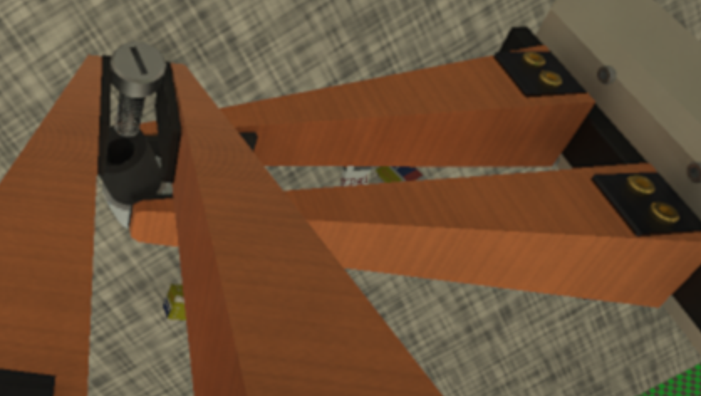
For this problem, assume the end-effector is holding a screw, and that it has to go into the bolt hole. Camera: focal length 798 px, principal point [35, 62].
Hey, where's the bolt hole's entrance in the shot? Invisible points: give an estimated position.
[117, 147]

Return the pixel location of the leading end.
[126, 126]

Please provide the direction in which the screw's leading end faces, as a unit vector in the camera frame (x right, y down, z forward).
[-0.01, 0.64, 0.77]

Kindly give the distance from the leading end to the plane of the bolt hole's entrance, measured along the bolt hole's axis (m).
0.0036 m

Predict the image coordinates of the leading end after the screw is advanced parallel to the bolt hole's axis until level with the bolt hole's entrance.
[131, 135]

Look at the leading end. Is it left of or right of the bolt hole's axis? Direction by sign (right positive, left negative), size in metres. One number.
+0.0042

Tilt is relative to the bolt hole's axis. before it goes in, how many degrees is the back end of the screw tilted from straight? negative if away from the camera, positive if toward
+11°

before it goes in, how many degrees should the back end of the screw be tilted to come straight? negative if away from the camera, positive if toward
-11°

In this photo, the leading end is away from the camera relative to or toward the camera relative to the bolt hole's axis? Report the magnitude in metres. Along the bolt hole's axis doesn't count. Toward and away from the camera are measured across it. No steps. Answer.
away, 0.0014 m

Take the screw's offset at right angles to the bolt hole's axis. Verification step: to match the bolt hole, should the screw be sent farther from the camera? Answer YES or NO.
NO
